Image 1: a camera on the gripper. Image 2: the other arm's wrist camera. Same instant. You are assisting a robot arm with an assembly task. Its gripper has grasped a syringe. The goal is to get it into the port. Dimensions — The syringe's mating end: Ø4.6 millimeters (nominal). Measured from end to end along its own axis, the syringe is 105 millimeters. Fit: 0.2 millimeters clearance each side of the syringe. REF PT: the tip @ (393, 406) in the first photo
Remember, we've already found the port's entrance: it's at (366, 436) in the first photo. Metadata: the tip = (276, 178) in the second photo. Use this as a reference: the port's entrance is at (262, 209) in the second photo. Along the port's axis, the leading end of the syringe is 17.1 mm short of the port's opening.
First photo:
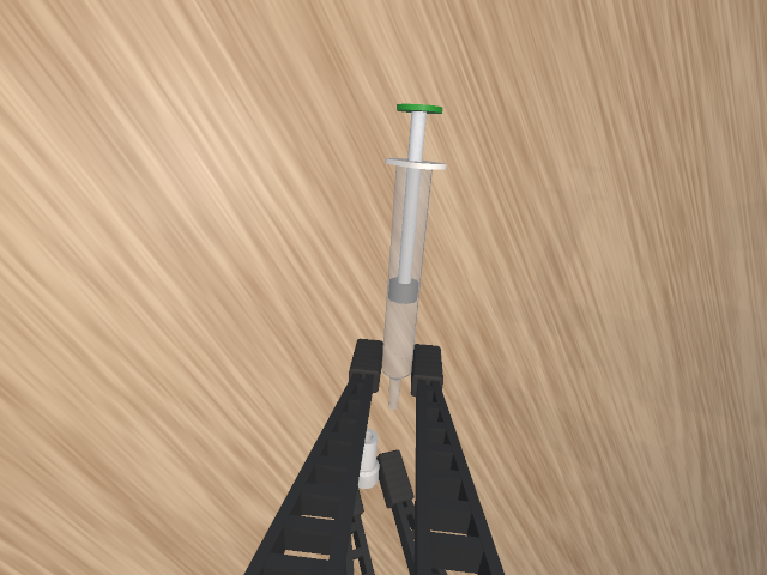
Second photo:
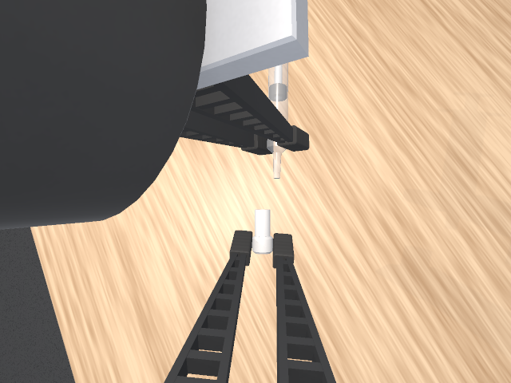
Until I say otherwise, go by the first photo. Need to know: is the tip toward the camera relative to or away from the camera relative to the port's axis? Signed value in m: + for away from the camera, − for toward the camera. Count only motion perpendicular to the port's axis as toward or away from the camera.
-0.0014
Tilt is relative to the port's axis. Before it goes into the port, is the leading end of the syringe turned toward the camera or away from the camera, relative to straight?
toward
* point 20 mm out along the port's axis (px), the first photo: (369, 396)
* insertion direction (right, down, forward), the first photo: [-0.06, 0.91, 0.40]
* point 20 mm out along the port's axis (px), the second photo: (262, 174)
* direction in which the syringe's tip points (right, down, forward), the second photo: [-0.02, 1.00, -0.08]
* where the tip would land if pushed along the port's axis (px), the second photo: (276, 209)
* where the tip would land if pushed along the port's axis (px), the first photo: (390, 440)
